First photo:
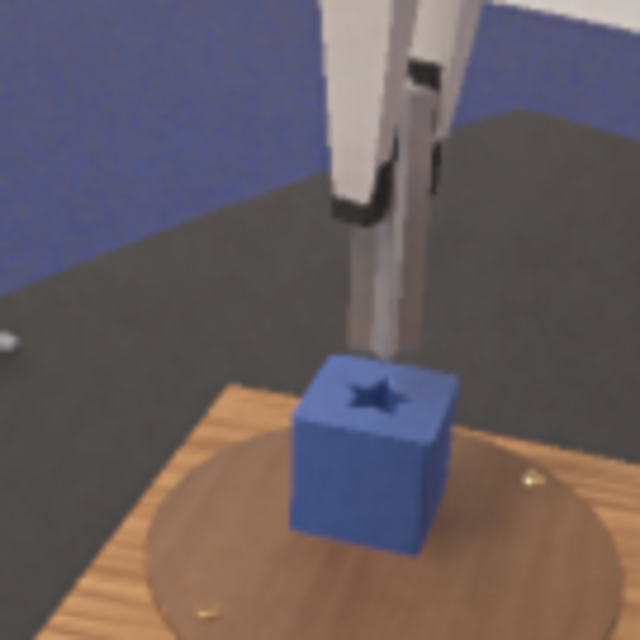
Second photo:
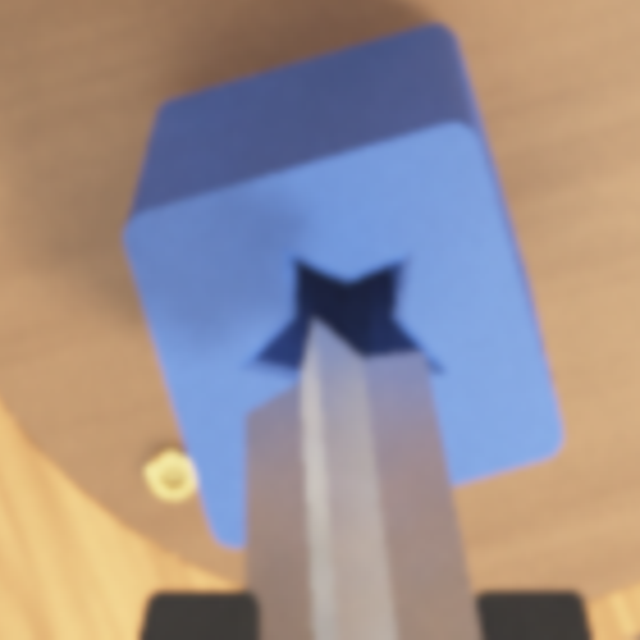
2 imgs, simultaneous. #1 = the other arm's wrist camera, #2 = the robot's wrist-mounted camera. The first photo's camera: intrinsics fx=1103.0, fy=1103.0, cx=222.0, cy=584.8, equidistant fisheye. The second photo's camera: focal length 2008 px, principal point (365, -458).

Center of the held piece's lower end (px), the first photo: (382, 345)
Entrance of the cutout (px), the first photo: (378, 395)
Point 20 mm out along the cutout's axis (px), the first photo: (384, 307)
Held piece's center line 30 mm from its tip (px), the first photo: (389, 207)
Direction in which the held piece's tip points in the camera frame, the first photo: [0.03, 0.75, 0.67]
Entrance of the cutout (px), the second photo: (344, 336)
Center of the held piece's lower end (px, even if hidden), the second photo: (344, 406)
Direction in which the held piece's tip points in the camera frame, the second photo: [-0.06, -0.04, 1.00]
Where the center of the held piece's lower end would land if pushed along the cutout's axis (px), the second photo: (344, 337)
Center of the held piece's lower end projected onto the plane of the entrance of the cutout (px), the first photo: (378, 395)
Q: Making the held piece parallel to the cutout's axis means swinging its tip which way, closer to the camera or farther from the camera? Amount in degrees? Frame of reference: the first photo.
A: Closer, 2 deg
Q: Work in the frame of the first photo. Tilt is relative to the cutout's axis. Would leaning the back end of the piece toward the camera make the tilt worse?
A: Yes
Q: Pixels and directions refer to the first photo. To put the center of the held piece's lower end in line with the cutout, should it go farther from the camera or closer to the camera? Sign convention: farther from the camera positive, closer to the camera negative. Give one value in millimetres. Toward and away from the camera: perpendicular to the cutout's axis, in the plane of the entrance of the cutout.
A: 0
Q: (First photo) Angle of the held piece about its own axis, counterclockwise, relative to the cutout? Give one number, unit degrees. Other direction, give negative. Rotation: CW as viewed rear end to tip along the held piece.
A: -16
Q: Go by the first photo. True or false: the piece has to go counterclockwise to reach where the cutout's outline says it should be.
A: True.
